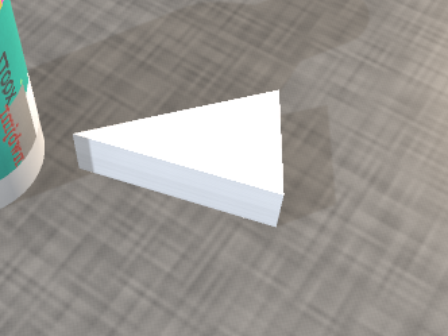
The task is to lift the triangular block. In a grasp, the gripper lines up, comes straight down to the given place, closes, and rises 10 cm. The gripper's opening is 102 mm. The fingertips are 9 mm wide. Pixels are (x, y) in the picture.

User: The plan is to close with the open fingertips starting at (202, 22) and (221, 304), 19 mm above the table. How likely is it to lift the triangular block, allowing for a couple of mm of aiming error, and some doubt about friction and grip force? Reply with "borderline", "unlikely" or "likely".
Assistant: borderline
